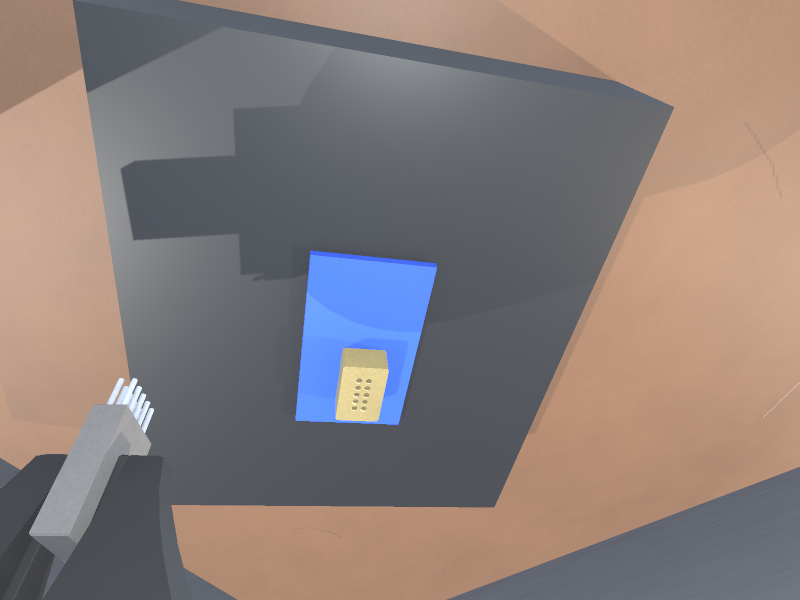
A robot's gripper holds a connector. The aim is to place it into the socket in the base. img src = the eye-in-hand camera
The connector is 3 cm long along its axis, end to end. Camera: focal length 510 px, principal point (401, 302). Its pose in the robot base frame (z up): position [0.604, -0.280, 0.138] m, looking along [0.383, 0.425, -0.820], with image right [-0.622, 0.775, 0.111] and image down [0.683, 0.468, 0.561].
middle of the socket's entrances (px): (361, 395)
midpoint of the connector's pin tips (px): (137, 394)
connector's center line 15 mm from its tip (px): (106, 464)
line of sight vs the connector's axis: 59°
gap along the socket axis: 20.4 mm
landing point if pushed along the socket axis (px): (164, 332)
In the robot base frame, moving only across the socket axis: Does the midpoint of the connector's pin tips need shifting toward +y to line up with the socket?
yes
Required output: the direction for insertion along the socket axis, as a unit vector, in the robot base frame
[0.00, 0.00, -1.00]
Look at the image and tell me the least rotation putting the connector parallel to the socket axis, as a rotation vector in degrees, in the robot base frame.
[2, -12, 0]
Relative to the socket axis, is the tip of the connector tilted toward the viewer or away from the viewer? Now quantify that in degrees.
12° toward
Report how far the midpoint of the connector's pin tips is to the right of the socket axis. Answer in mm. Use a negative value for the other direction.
-49.4
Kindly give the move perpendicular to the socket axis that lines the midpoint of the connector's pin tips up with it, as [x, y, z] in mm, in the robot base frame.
[-8.3, 50.4, 0.0]
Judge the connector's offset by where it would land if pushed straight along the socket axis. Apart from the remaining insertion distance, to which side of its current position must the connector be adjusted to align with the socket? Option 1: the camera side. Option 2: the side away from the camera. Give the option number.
2
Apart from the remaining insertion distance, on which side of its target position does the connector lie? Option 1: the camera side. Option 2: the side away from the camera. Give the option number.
1
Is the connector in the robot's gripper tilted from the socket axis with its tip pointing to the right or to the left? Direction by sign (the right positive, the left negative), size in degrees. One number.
3
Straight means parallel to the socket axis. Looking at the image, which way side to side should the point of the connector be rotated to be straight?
Left
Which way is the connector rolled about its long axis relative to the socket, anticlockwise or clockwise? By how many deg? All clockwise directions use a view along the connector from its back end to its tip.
9° anticlockwise
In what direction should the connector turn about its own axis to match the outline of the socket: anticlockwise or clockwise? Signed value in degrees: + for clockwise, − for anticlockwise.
9
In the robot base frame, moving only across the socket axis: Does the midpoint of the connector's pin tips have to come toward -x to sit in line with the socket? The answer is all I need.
yes
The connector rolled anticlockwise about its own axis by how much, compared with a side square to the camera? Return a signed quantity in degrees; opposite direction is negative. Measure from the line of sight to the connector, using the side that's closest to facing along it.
30
